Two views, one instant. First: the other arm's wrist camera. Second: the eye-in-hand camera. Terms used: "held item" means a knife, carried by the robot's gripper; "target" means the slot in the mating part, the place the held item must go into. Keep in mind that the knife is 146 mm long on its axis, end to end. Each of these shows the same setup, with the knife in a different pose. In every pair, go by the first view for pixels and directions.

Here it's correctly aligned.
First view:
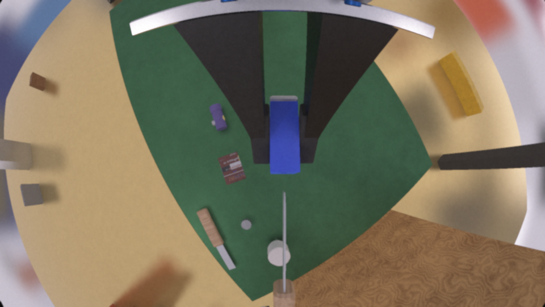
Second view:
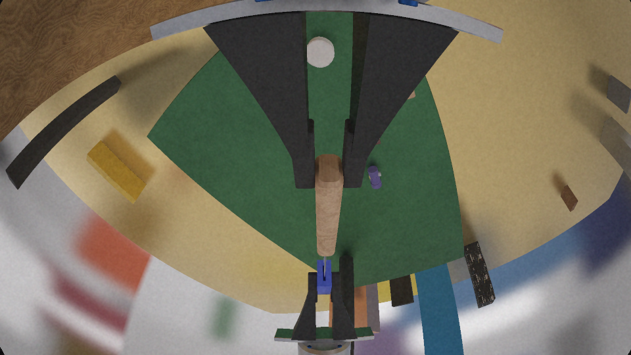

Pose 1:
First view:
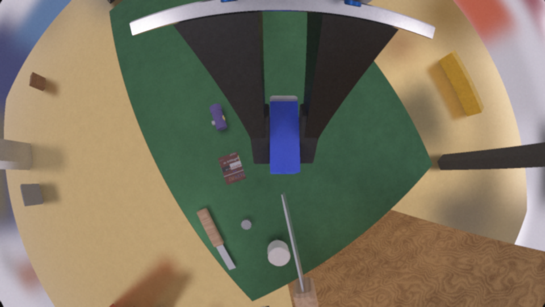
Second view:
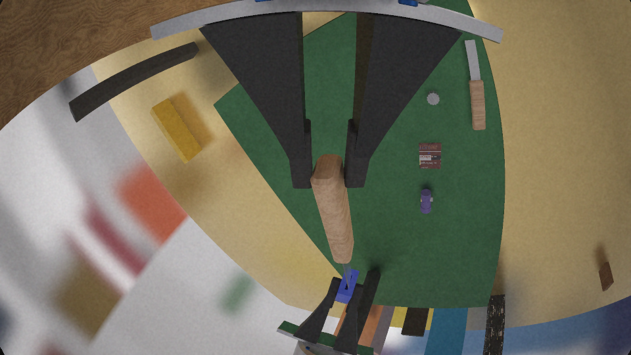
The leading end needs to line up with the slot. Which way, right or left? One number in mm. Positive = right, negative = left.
0.6
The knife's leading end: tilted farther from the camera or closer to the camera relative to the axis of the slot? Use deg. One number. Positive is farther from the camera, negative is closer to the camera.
-2
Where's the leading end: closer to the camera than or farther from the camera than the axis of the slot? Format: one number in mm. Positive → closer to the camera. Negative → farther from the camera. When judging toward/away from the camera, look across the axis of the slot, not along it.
2.3
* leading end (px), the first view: (282, 193)
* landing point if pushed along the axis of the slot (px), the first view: (282, 173)
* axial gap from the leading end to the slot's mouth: 11.5 mm

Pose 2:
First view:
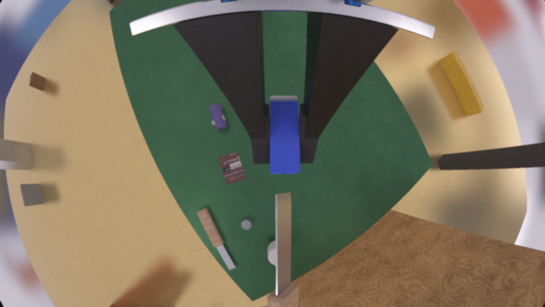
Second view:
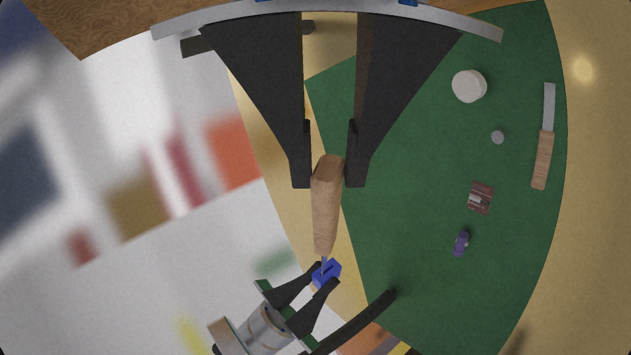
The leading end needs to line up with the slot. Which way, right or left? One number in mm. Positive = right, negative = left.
0.2
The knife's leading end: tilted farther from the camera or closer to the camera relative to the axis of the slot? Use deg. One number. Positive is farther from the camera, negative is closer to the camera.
0
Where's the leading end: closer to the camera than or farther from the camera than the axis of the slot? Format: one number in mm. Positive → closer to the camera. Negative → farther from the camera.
4.5
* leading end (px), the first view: (283, 193)
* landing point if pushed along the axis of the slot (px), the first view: (283, 172)
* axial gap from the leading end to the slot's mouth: 11.5 mm

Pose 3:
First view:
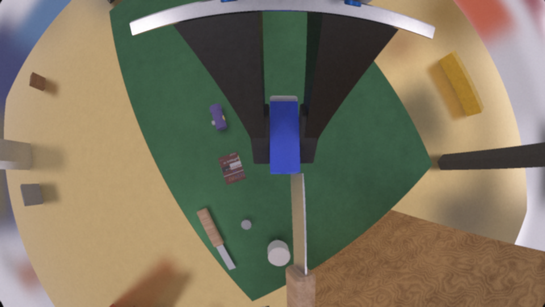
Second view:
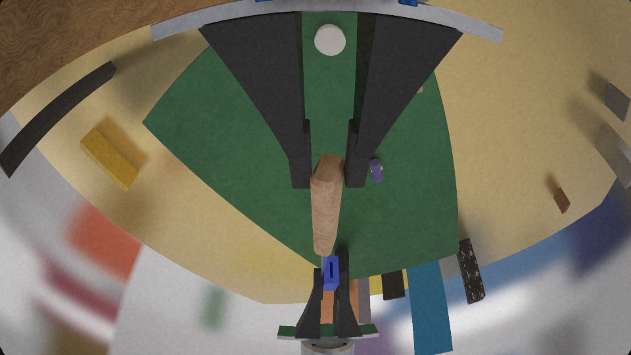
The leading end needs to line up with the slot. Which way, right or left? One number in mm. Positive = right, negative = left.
-7.5
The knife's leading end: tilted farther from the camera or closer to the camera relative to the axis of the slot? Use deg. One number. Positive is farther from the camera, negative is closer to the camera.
-3
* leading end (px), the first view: (296, 173)
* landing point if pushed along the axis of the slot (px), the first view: (296, 172)
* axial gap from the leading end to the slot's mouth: 0.4 mm

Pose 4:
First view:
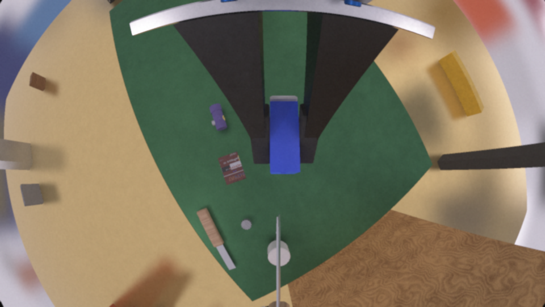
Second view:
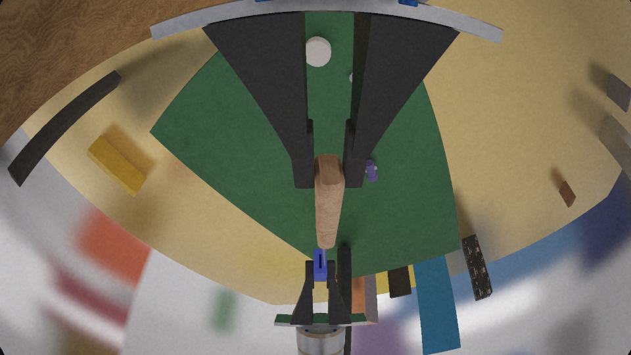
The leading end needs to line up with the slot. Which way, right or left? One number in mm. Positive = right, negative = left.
3.2
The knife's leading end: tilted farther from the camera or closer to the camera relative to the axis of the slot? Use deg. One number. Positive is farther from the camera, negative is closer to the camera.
3
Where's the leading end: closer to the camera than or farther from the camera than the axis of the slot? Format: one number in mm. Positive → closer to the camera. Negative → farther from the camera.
5.6
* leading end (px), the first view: (278, 215)
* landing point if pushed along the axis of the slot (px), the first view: (278, 172)
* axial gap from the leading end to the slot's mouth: 23.7 mm
